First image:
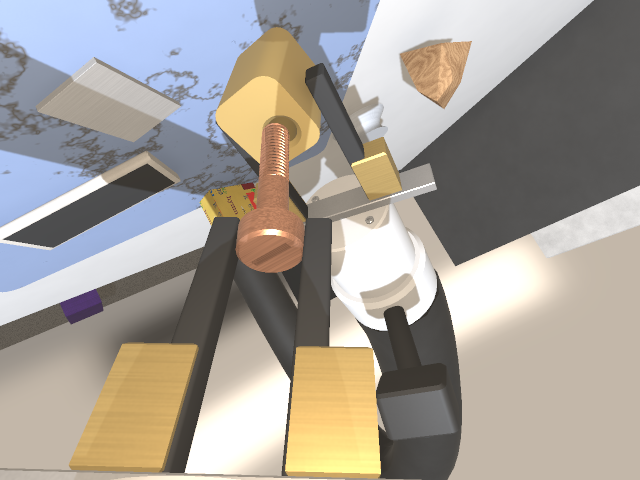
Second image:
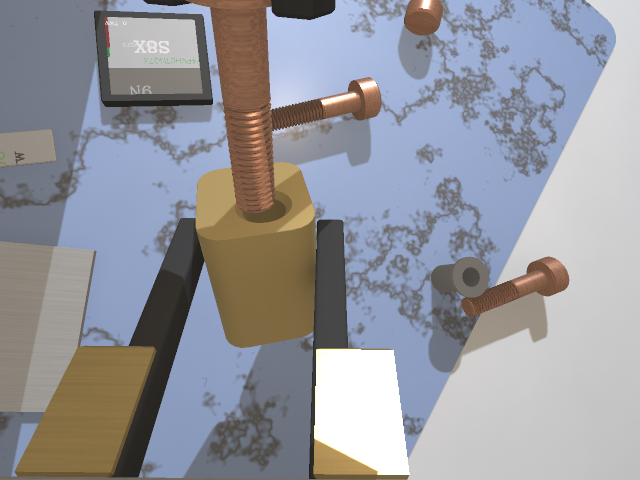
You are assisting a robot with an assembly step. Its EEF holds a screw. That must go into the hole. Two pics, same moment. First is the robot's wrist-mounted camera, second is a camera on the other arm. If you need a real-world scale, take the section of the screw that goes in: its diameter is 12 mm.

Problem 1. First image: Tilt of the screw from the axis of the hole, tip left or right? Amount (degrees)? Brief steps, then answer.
Tip at x=275, y=133
50 mm back along its center line: x=272, y=218
If it were straight, that would be at x=259, y=214
The difference has a component of 12.9 px right
At about 2.87 px/mm, that's 12.9 / 2.87 = 4.5 mm
Its tail end leans asin(4.5 / 50) = 5° that way, so its tip points left
Answer: Left, 5°
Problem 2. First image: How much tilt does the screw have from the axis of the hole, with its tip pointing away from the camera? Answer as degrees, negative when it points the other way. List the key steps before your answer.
Tip at x=275, y=133
50 mm back along its center line: x=272, y=218
If it were straight, that would be at x=259, y=214
The difference has a component of 2.0 px away from the camera
At about 1.98 px/mm, that's 2.0 / 1.98 = 1.0 mm
Its tail end leans asin(1.0 / 50) = 1° that way, so its tip points towards the camera
Answer: -1
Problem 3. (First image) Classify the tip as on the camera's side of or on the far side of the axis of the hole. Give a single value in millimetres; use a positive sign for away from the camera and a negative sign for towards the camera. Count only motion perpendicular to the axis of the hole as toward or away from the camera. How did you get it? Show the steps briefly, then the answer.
The first image: tip at x=275, y=133, hole at x=281, y=132
The second image: tip at x=255, y=201, hole at x=263, y=205
Let g be the gap along the axis, d the offset away from the first image's camera, and s the offset to the right in the first image
s ≈ -2.5 mm
In the first image it looks 0.9 mm out along the axis: 0.56 g + 0.83 d + 0.01 s = 0.9
In the second image it looks 1.4 mm out along the axis: 0.82 g - 0.37 d - 0.44 s = 1.4
Solving: g = 0.7 mm, d = 0.7 mm
Answer: 0.7
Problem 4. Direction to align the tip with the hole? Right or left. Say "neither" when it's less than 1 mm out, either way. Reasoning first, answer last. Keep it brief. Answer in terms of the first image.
Tip at x=275, y=133, hole at x=281, y=132
Gap along the axis ≈ 0.6 mm
Pushed straight in, it lands at x=275, y=132
Its miss has a component of 5.8 px left
Scale that way ≈ 2.32 px/mm
Offset = 5.8 / 2.32 = 2.5 mm
Answer: Right
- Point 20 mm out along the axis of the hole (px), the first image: x=276, y=160
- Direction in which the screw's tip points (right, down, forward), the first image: [-0.06, -0.76, 0.65]
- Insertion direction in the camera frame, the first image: [0.03, -0.73, 0.68]
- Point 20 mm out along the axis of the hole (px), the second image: x=255, y=144
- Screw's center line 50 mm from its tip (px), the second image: x=239, y=21
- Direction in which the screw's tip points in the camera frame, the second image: [-0.05, 0.72, 0.69]
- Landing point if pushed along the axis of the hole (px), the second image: x=256, y=203
